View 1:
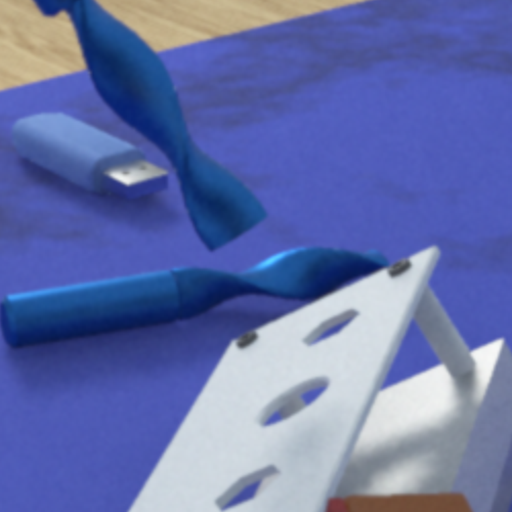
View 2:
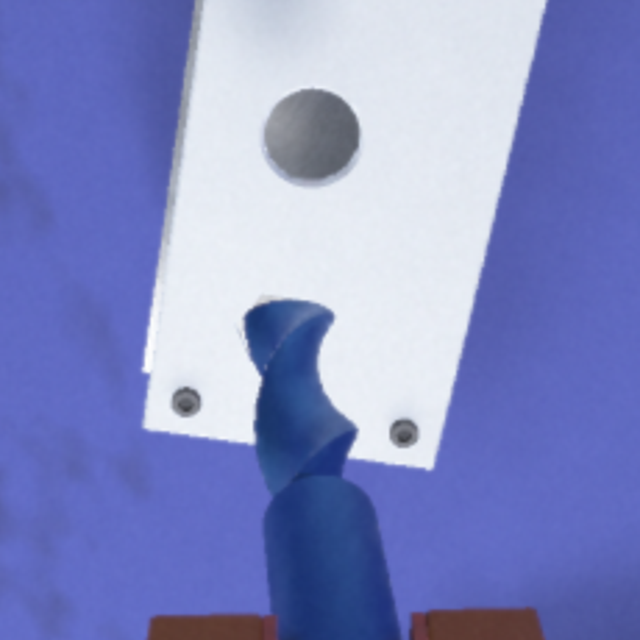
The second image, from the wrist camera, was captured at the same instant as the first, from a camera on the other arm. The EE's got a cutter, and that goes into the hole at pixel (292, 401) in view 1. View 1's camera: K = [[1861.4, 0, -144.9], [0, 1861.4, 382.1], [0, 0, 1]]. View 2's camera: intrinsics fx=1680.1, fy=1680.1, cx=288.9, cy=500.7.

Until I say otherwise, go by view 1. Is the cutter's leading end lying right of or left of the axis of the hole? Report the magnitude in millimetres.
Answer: Right, 7 mm
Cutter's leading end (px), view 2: (289, 318)
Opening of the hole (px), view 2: (312, 137)
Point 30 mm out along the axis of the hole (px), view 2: (320, 218)
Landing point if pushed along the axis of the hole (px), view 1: (318, 357)
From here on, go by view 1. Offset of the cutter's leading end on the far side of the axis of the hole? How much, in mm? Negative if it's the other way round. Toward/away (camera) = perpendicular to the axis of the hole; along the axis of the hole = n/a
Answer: 13
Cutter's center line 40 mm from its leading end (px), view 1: (96, 30)
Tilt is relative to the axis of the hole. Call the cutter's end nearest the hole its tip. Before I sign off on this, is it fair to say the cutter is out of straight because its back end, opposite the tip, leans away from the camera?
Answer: Yes
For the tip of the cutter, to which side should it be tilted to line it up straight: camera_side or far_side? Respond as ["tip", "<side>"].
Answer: ["tip", "far_side"]
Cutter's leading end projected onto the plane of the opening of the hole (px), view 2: (285, 244)
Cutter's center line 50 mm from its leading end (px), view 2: (322, 543)
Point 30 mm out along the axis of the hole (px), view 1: (189, 244)
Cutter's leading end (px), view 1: (239, 233)
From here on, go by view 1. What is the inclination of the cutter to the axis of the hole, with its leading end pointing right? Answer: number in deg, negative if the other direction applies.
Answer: 2
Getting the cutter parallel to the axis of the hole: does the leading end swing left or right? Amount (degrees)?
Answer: Left, 2°
